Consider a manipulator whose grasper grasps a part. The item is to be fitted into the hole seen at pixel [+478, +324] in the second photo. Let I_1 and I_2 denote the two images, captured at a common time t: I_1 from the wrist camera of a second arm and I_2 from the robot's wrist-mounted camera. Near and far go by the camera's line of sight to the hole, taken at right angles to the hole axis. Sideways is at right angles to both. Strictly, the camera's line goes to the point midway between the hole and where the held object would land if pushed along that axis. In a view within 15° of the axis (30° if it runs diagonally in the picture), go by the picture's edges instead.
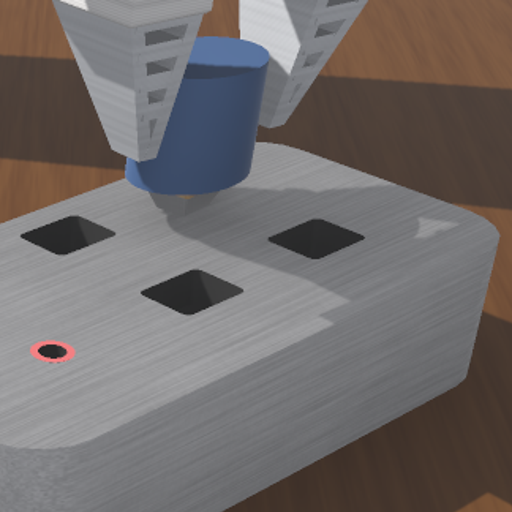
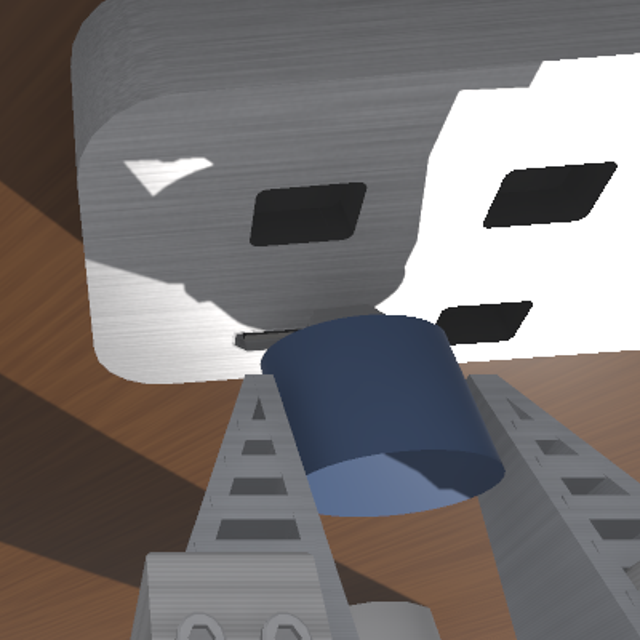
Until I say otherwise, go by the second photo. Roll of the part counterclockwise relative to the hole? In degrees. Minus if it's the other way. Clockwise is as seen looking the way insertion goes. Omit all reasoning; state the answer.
7

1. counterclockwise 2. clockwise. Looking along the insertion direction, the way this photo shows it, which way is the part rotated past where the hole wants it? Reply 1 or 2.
1

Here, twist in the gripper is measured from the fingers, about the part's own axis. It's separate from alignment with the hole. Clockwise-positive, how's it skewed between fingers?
-12°

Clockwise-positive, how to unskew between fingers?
+12°

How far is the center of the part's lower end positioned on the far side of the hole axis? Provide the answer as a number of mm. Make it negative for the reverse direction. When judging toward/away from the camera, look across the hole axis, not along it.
-15.7

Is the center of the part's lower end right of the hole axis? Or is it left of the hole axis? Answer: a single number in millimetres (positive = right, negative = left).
-18.6

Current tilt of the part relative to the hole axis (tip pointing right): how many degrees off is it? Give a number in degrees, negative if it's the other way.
2

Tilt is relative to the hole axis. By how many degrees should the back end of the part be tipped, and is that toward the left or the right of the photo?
2°, toward the right.
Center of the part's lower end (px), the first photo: (182, 205)
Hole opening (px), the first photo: (68, 234)
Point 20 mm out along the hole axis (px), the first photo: (76, 127)
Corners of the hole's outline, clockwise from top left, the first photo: (16, 235), (74, 214), (119, 233), (60, 256)
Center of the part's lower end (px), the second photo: (340, 318)
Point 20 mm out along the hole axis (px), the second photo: (537, 435)
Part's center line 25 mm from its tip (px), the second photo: (387, 467)
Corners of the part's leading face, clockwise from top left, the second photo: (313, 310), (369, 303), (365, 326), (312, 332)
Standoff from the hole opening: 0.8 mm
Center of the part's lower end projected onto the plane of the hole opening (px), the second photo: (338, 314)
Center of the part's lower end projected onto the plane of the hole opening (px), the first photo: (182, 209)

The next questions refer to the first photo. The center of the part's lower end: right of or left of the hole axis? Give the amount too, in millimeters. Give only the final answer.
Right, 19.6 mm

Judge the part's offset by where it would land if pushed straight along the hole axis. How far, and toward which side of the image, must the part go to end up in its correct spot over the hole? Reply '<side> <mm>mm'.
left 19.6mm
